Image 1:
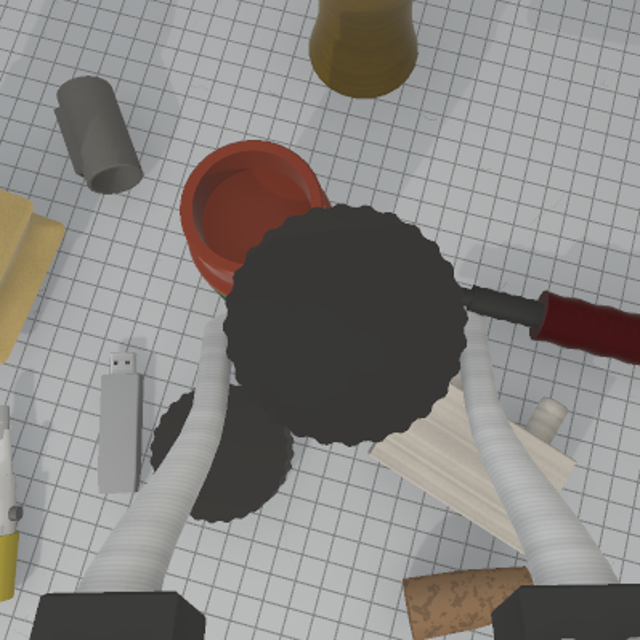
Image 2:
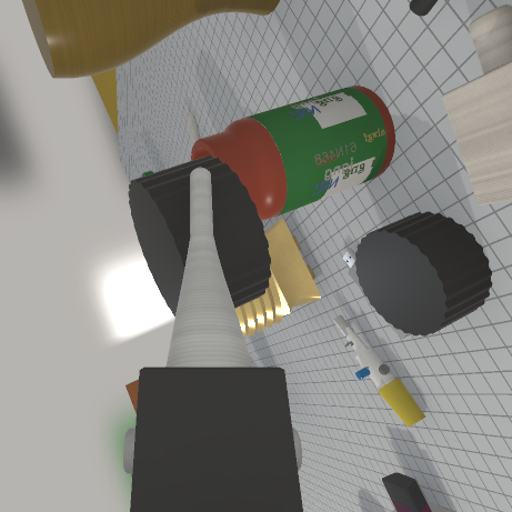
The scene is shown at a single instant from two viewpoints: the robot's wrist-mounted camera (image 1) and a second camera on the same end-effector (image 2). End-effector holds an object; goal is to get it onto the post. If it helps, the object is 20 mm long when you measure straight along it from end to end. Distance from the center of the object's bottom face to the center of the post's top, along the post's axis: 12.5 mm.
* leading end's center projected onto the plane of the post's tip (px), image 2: (267, 213)

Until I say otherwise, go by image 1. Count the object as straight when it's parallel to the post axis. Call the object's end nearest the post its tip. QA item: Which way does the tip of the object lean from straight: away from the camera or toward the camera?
The tip leans 1.7° away from the camera.

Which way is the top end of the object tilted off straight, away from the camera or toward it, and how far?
Toward the camera, 1.7 degrees
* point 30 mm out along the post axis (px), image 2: (130, 212)
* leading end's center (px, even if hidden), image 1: (344, 337)
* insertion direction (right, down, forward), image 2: [0.90, -0.34, 0.28]

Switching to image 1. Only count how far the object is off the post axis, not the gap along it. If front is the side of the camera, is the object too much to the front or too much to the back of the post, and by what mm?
Too much to the front, 36.4 mm.

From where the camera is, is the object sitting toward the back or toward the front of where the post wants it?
front
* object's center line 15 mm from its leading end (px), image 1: (345, 326)
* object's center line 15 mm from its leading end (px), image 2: (177, 248)
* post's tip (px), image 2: (210, 185)
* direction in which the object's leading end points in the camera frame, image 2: [0.88, -0.35, 0.31]

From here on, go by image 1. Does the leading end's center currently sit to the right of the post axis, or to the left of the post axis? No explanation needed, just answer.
right

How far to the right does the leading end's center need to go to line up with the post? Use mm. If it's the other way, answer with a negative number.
-10.0
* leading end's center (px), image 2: (227, 228)
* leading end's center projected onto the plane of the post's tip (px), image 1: (344, 346)
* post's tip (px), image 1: (251, 206)
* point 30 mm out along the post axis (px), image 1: (224, 142)

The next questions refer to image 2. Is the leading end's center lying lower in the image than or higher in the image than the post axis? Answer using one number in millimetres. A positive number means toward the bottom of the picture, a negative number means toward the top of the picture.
14.2

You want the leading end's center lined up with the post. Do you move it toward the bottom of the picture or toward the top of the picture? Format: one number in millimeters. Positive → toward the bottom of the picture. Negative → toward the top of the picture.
-14.2
